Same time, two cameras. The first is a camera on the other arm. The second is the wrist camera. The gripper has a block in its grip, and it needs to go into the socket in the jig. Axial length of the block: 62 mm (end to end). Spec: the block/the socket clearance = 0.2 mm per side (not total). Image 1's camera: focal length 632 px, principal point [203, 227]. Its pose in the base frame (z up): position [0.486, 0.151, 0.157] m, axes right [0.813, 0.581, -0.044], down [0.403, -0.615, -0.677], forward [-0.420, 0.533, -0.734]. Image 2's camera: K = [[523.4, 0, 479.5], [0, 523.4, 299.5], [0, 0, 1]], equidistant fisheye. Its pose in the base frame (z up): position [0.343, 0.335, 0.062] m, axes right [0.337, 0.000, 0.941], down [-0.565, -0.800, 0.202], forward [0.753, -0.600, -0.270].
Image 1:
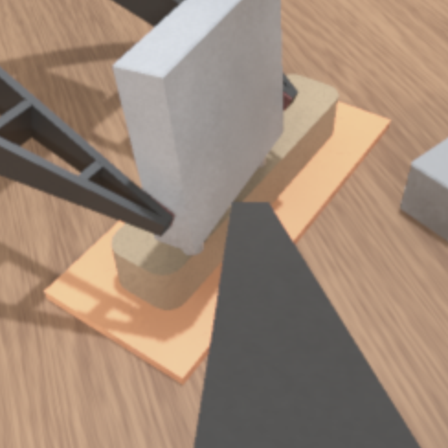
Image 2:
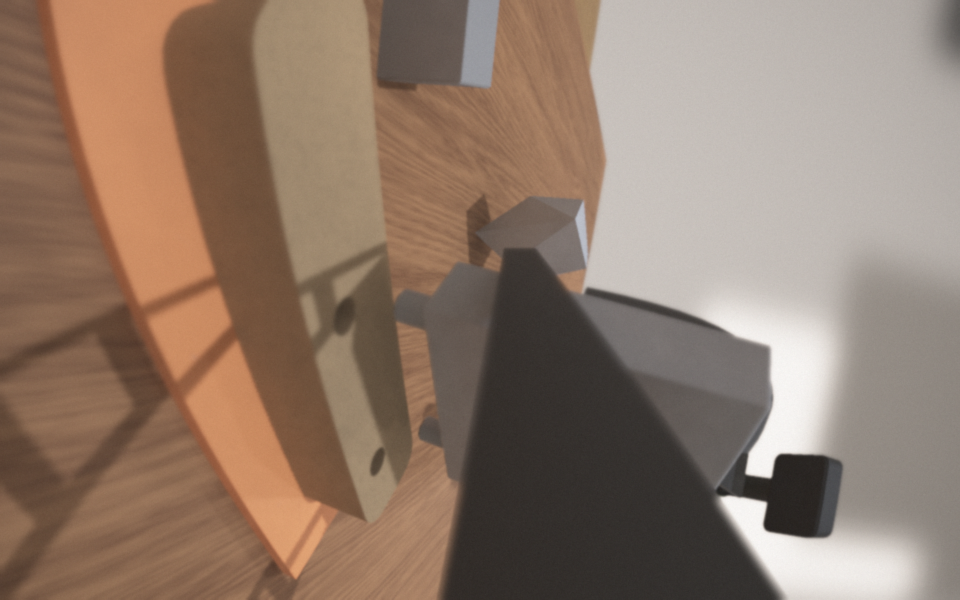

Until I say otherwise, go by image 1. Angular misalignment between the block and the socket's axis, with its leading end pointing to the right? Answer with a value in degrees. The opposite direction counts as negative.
4

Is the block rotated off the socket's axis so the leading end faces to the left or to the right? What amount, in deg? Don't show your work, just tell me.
4° right

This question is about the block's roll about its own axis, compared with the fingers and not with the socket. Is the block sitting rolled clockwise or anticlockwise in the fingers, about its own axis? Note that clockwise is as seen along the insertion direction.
Anticlockwise

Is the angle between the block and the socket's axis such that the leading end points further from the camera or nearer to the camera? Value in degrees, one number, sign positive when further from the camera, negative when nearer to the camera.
-1

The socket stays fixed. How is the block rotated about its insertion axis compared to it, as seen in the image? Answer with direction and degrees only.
counterclockwise 6 degrees

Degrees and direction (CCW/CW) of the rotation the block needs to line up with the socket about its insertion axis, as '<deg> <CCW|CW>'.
6 CW

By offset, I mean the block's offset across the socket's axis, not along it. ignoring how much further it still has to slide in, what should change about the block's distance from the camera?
make it farther

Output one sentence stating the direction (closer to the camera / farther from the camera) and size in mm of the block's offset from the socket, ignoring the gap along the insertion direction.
The block is 12.3 mm closer to the camera.

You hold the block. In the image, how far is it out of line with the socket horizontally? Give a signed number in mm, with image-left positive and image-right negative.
-8.0 mm

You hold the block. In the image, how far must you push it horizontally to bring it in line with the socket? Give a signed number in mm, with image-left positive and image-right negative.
+8.0 mm
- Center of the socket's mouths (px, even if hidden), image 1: [199, 184]
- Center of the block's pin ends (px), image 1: [226, 203]
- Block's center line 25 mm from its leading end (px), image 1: [218, 136]
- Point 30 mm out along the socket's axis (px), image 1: [194, 106]
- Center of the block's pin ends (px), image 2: [413, 374]
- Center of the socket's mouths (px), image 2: [362, 399]
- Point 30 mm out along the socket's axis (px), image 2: [520, 445]
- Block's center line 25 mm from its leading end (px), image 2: [528, 413]
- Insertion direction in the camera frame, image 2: [-0.94, -0.20, 0.27]
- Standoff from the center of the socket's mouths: 3.4 mm
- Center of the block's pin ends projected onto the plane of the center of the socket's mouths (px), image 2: [398, 370]
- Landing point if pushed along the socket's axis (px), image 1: [226, 211]
